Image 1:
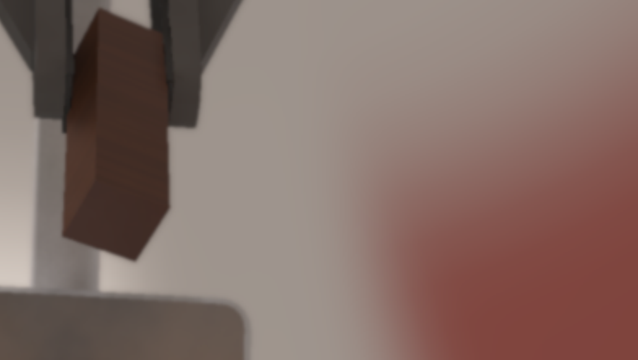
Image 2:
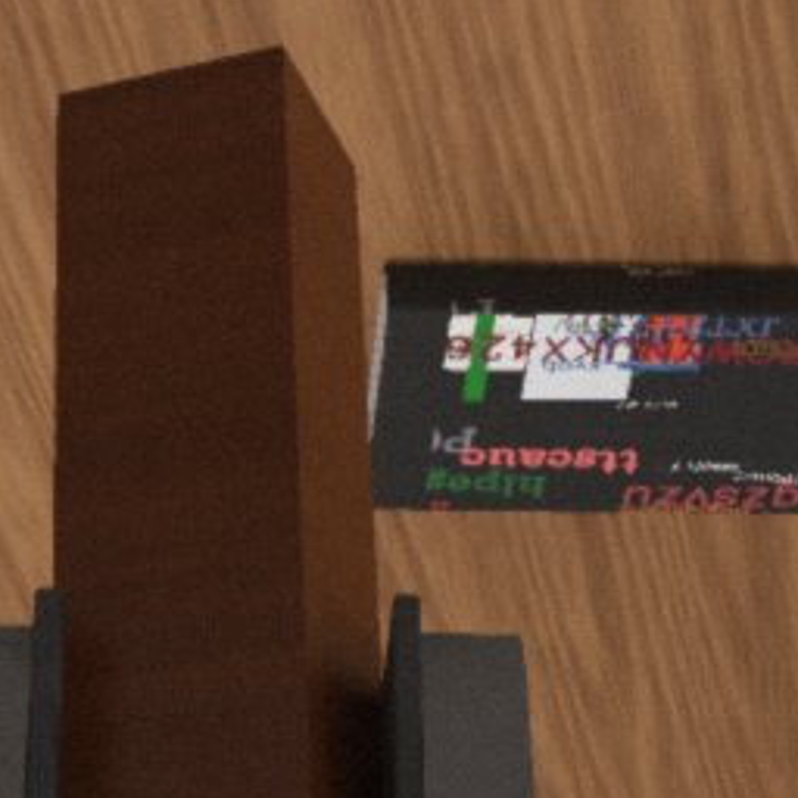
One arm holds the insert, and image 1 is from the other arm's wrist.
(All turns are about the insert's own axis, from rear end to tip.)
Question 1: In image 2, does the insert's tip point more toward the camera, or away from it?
Away
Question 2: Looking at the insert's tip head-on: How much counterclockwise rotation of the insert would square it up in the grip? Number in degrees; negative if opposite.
20
